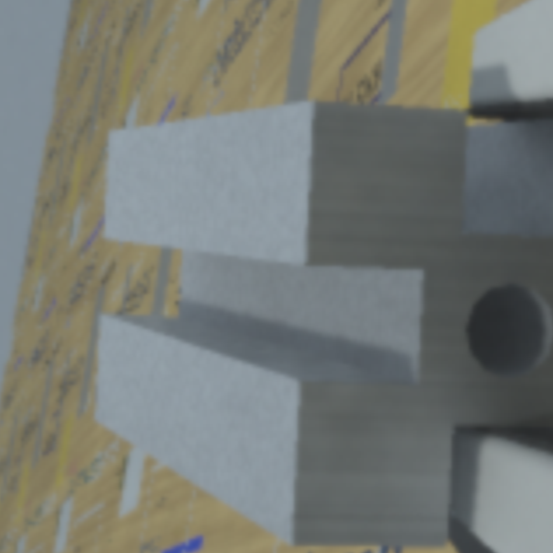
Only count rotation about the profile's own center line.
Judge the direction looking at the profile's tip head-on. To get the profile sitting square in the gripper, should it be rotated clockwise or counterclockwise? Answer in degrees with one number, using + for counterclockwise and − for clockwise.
3
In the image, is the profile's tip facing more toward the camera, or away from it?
away
